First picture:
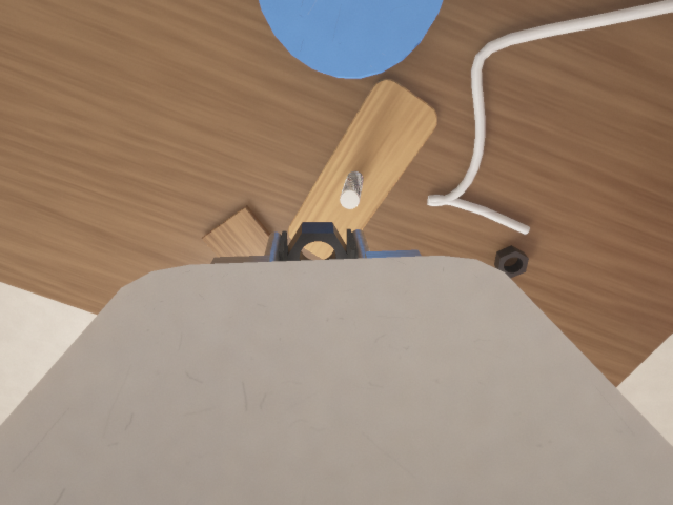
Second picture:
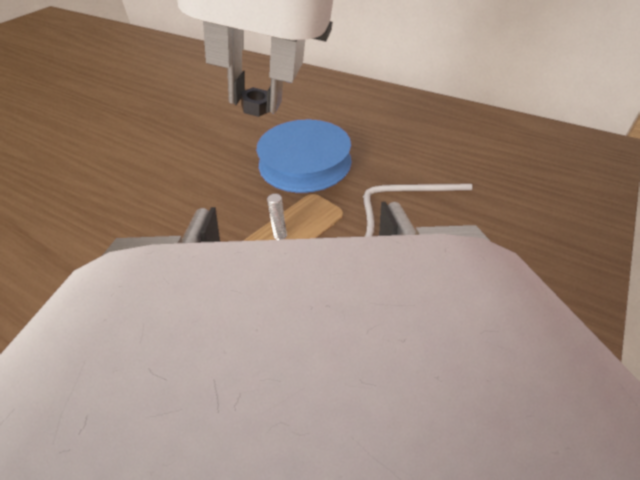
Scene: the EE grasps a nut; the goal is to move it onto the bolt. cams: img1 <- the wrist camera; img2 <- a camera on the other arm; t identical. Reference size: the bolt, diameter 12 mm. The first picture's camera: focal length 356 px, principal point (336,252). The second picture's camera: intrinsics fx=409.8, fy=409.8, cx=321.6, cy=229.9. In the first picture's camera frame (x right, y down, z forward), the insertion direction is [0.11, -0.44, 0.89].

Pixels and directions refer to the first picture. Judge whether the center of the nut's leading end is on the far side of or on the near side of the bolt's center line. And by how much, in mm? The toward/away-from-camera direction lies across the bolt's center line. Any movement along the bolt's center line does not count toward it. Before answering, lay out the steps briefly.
The first picture: leading end at (317,245), bolt at (349,199)
The second picture: leading end at (255,108), bolt at (274,198)
Let g be the gap along the axis, d the offset away from the first picture's camera, and s the offset to the right in the first picture
s ≈ -7.9 mm
In the first picture it looks 19.4 mm out along the axis: 0.32 g + 0.95 d + 0.06 s = 19.4
In the second picture it looks 64.8 mm out along the axis: 0.76 g - 0.51 d - 0.4 s = 64.8
Solving: g = 77.6 mm, d = -5.2 mm
So: near side, 5.2 mm
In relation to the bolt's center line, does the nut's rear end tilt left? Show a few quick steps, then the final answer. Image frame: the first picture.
Leading end at (317,245)
10 mm back along its center line: (317,257)
If it were straight, that would be at (312,257)
The difference has a component of 4.8 px right
At about 2.84 px/mm, that's 4.8 / 2.84 = 1.7 mm
Its rear end leans asin(1.7 / 10) = 10° that way, so its leading end points left
So: no
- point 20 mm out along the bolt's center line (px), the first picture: (346,211)
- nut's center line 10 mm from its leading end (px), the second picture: (256,95)
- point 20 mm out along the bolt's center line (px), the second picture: (271,179)
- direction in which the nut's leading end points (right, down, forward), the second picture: [-0.13, 0.66, 0.74]
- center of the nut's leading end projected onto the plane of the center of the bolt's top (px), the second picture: (269,191)
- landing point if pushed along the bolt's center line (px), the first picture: (339,187)
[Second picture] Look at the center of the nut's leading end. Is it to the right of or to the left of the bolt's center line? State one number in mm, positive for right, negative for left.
-3.0
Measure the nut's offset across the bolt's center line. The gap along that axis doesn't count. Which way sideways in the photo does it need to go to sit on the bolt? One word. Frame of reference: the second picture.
right
